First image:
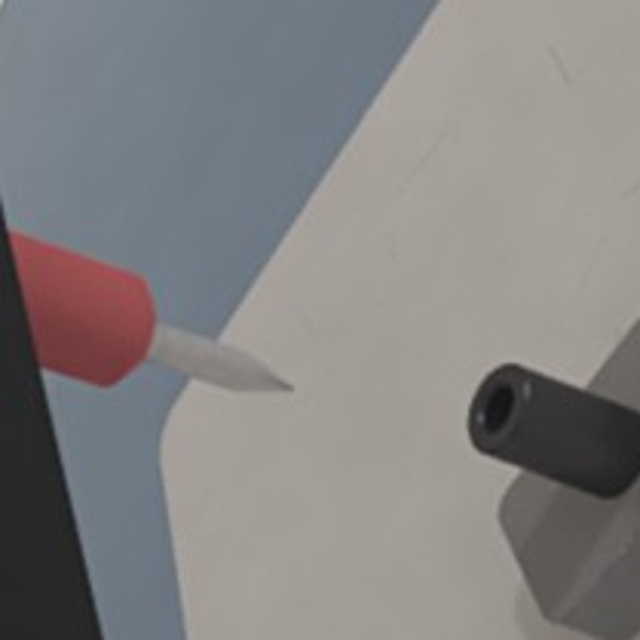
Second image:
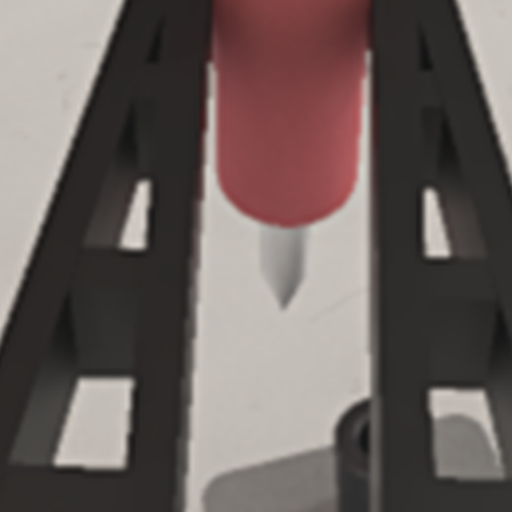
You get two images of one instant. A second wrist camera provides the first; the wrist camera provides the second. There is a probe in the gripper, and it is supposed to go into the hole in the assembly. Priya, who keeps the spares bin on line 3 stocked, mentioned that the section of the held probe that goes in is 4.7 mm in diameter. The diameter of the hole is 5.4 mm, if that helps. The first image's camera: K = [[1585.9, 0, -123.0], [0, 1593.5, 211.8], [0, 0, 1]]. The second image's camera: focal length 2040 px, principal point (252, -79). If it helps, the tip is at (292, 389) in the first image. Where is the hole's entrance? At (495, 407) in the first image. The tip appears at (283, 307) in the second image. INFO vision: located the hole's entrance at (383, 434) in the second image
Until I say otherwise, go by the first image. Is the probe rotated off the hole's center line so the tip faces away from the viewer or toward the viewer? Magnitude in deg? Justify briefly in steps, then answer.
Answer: Tip at (292, 389)
30 mm back along its center line: (59, 310)
If it were straight, that would be at (50, 299)
The difference has a component of 10.3 px toward the viewer
At about 2.62 px/mm, that's 10.3 / 2.62 = 3.9 mm
Its rear end leans asin(3.9 / 30) = 7° that way, so its tip points away from the viewer
=> 7° away
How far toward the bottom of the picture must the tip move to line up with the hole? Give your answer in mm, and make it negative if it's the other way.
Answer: -6.1
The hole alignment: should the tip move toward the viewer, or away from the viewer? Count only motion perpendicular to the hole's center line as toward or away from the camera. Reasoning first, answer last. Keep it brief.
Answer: The first image: tip at (292, 389), hole at (495, 407)
The second image: tip at (283, 307), hole at (383, 434)
Let g be the gap along the axis, d the offset away from the first image's camera, and s the offset downward in the first image
s ≈ 6.1 mm
In the first image it looks 20.4 mm out along the axis: 0.85 g + 0.52 d - 0.01 s = 20.4
In the second image it looks -9.3 mm across the axis (right is positive): -0.68 d - 0.74 s = -9.3
Solving: g = 19.8 mm, d = 7.0 mm
=> Toward
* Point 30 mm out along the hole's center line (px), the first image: (253, 315)
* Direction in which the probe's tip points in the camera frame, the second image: [0.00, 0.68, 0.73]
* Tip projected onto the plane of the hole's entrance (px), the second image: (293, 427)
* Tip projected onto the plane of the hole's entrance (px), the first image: (443, 445)
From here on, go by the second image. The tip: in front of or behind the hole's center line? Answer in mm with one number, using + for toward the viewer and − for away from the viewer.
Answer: -1.5
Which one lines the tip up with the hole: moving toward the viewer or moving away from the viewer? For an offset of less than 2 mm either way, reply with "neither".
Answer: neither
